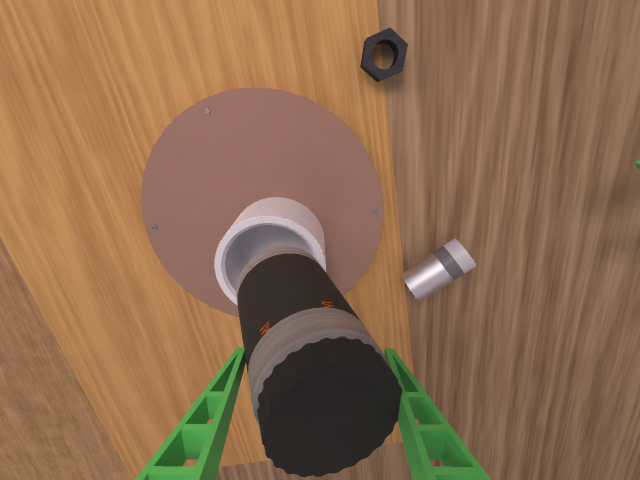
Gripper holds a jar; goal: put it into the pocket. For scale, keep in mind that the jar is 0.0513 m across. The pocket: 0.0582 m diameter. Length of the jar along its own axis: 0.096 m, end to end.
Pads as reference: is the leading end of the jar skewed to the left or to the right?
left

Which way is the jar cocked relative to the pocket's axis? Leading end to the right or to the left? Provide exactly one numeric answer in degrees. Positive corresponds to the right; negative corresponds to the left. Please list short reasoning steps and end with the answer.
Leading end at (281,286)
50 mm back along its center line: (302,337)
If it were straight, that would be at (269,340)
The difference has a component of 31.0 px to the right
At about 2.25 px/mm, that's 31.0 / 2.25 = 13.8 mm
Its tail end leans asin(13.8 / 50) = 16° that way, so its leading end points to the left
So: -16
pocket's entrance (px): (270,269)
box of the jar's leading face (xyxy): [239, 248, 319, 321]
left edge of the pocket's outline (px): (224,258)
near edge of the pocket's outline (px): (280,227)
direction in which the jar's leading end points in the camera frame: [-0.29, -0.34, 0.89]
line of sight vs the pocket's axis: 27 deg
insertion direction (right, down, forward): [-0.01, -0.35, 0.94]
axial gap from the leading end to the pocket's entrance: 21.0 mm
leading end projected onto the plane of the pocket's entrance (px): (284,270)
